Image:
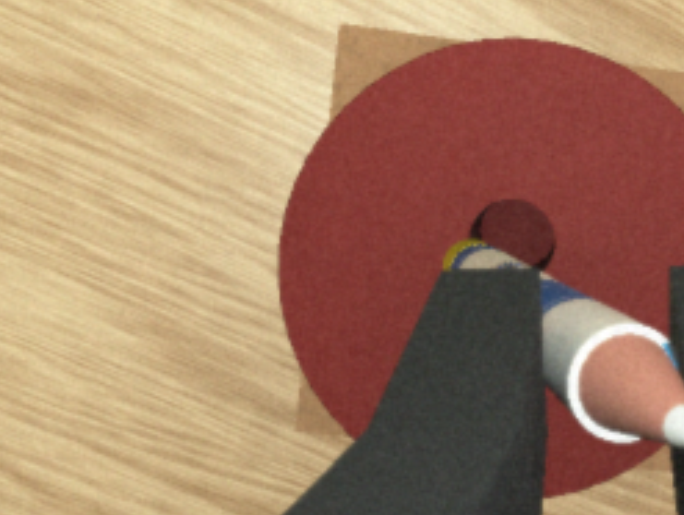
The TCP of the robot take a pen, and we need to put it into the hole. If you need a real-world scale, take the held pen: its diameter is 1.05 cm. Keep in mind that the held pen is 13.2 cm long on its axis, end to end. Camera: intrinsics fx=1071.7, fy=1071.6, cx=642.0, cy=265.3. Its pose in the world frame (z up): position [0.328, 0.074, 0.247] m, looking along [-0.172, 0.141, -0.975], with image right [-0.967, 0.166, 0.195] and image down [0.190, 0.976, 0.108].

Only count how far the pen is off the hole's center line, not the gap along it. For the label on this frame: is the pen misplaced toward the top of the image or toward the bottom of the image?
Bottom

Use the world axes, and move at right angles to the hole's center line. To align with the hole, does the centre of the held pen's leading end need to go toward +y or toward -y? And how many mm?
-y, 3.1 mm

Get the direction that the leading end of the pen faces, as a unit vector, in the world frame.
[0.09, 0.00, -1.00]

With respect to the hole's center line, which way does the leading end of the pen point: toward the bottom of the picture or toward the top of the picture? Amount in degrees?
0.0 degrees

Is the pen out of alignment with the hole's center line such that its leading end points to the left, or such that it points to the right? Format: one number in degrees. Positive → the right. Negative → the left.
-11.6

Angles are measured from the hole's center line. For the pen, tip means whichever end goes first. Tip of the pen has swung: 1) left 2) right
1

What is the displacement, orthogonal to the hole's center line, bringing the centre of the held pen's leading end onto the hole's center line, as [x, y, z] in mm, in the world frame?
[-8.3, -3.1, 0.8]
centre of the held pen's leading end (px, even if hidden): (470, 267)
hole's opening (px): (512, 241)
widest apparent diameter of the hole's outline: 87 px
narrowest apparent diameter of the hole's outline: 85 px
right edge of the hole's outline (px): (555, 241)
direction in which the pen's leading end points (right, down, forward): [-0.28, -0.09, 0.96]

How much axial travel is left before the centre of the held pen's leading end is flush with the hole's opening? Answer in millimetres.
Can't tell exactly from nearly end-on: about 0 to 16 mm. A look from the side would help.
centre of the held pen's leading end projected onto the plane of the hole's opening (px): (471, 265)
